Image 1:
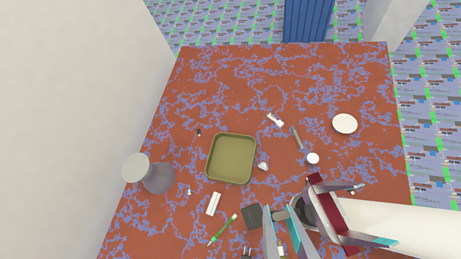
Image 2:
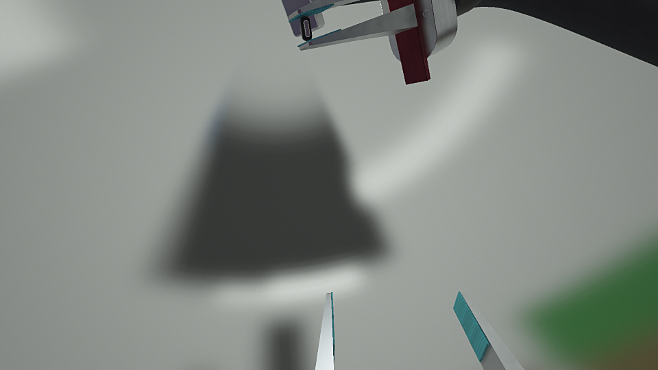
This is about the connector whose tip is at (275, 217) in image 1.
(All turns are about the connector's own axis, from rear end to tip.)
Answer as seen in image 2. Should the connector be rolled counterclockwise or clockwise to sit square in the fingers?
counterclockwise
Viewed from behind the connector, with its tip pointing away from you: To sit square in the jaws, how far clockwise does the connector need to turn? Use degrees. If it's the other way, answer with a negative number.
+12
